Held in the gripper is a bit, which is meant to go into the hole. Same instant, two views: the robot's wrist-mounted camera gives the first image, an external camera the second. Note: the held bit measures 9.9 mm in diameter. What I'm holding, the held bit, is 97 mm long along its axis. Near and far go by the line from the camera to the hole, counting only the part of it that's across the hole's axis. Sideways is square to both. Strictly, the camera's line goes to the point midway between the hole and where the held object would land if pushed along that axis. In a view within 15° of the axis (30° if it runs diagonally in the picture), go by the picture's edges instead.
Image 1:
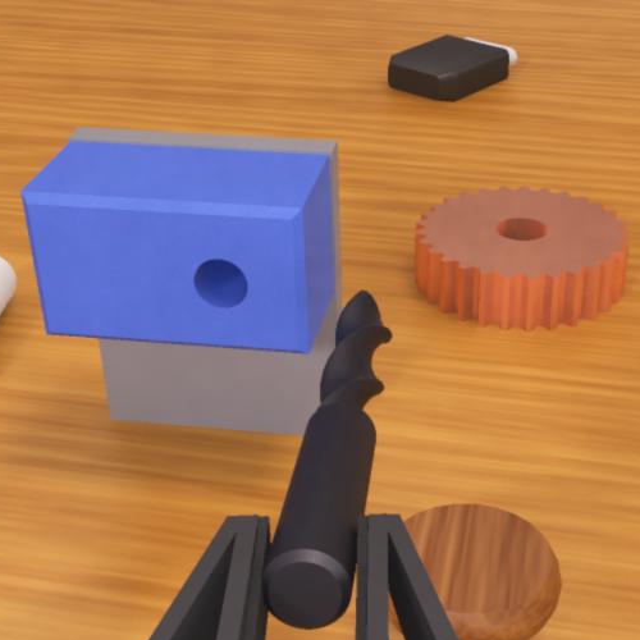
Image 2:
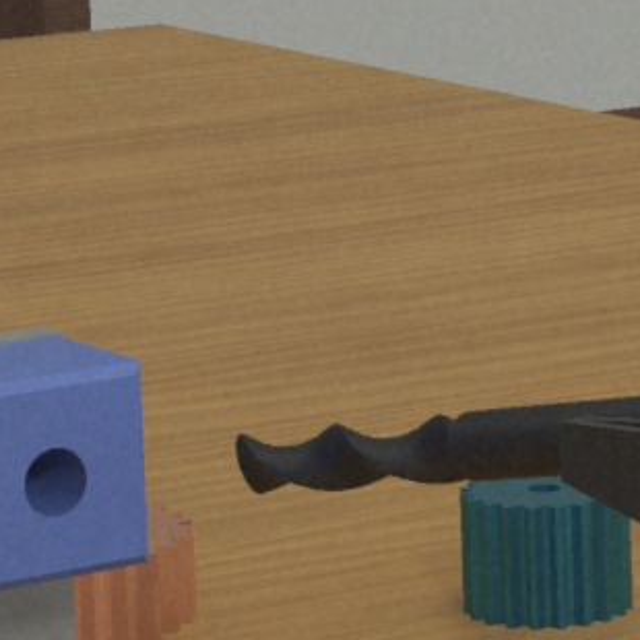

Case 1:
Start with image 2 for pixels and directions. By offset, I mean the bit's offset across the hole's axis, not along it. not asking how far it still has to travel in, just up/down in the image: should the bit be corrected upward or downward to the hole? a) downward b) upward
a
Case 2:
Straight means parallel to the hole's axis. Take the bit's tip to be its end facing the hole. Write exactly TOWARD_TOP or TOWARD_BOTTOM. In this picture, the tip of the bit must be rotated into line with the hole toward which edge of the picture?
TOWARD_TOP
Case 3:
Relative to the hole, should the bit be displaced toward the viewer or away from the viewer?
Toward the viewer
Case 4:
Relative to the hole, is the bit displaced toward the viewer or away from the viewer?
Away from the viewer
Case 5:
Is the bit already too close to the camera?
No
